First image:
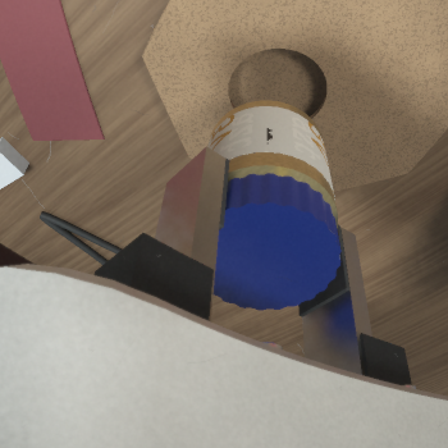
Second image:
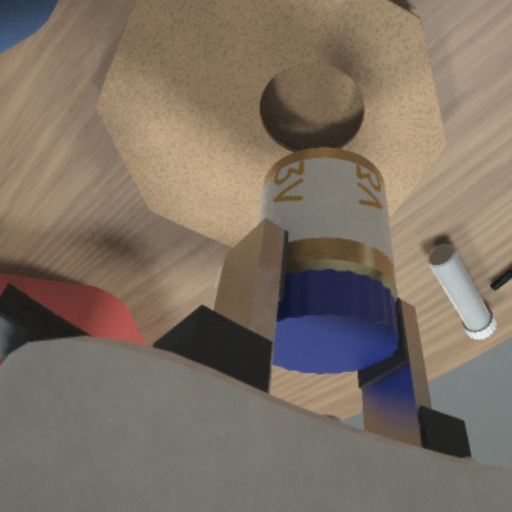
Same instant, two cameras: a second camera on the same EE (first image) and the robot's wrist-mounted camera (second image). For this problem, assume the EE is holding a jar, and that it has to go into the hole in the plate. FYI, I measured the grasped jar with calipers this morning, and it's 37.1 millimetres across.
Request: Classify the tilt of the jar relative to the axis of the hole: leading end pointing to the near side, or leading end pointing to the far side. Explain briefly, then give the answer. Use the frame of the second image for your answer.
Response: Leading end at x=323, y=186
50 mm back along its center line: x=324, y=334
If it were straight, that would be at x=323, y=313
The difference has a component of 23.0 px to the far side
At about 2.51 px/mm, that's 23.0 / 2.51 = 9.2 mm
Its rear end leans asin(9.2 / 50) = 11° that way, so its leading end points to the near side
Final answer: near side
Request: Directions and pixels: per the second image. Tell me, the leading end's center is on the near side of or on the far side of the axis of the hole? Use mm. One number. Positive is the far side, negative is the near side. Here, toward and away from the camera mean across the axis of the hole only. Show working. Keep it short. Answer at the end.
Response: The second image: leading end at x=323, y=186, hole at x=311, y=111
The first image: leading end at x=266, y=149, hole at x=277, y=91
Let g be the gap along the axis, d the offset away from the second image's camera, and s the offset to the right in the second image
s ≈ 4.7 mm
In the second image it looks 23.0 mm out along the axis: 0.47 g + 0.88 d - 0.02 s = 23.0
In the first image it looks 18.8 mm out along the axis: 0.56 g - 0.83 d - 0.06 s = 18.8
Solving: g = 40.7 mm, d = 4.5 mm
Final answer: 4.5
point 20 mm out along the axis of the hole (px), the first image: x=278, y=122
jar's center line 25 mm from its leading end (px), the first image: x=265, y=193
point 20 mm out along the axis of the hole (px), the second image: x=310, y=139
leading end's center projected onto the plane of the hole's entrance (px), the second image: x=324, y=122
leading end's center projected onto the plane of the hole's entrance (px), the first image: x=266, y=81
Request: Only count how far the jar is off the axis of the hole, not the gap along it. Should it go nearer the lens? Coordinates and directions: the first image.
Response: No
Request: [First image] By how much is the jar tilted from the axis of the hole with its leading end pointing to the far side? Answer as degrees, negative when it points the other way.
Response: 11
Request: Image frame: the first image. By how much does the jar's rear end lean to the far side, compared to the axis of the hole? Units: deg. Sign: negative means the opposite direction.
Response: -11
